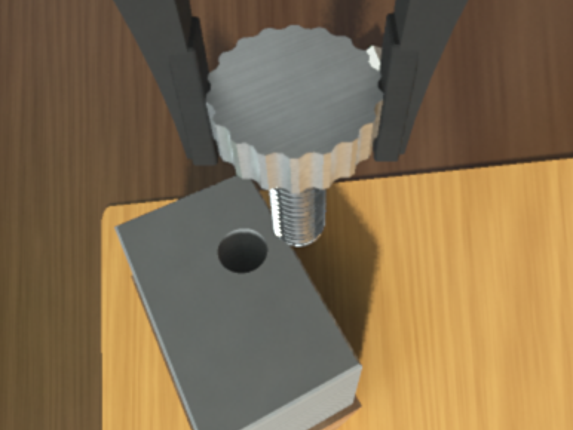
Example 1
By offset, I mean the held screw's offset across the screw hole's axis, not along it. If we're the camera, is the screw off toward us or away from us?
toward us
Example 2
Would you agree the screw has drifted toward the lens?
Yes
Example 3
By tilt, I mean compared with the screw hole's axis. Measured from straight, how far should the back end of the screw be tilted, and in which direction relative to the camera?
1.8°, away from the camera
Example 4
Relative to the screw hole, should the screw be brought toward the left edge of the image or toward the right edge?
It should be brought toward the left edge.
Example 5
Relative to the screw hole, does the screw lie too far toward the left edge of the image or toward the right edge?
It lies too far toward the right edge.
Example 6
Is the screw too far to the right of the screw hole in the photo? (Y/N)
Y
